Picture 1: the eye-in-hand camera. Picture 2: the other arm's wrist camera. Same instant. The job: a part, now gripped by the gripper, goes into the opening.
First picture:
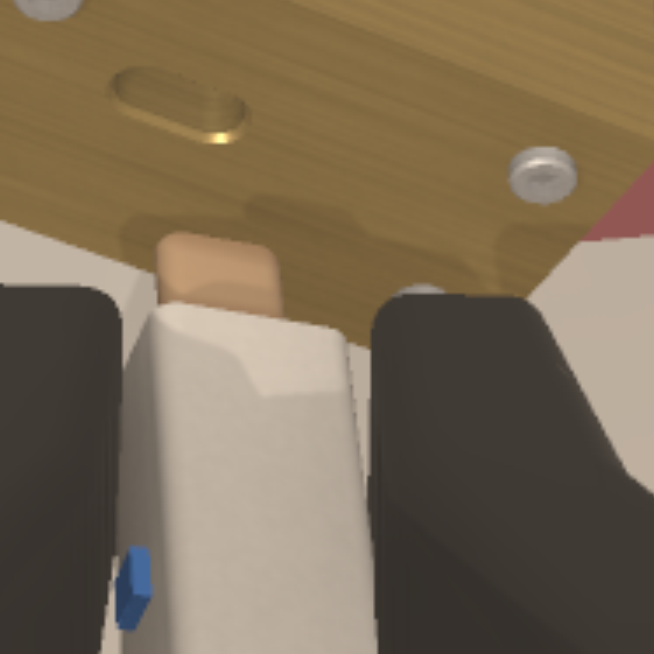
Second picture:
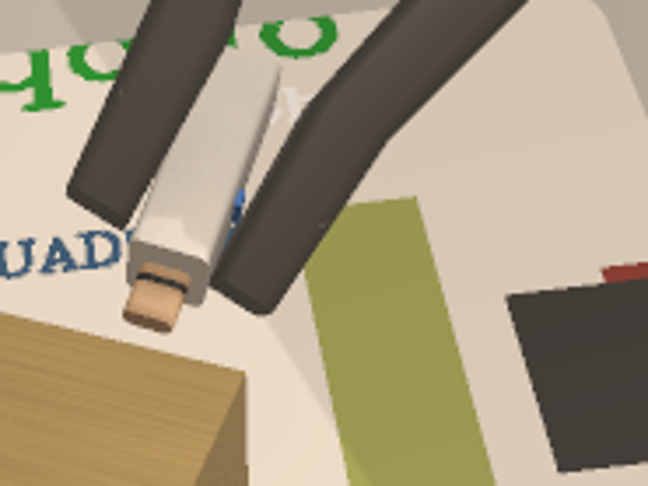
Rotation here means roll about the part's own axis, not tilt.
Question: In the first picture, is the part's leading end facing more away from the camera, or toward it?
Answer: away

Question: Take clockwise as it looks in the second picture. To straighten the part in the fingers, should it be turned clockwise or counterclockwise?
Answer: clockwise

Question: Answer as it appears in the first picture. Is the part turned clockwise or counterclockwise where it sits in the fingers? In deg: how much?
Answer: clockwise, 18 deg

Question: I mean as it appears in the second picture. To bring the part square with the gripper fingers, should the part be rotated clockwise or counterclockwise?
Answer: clockwise

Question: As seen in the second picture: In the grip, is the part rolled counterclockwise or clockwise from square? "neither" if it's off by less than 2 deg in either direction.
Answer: counterclockwise
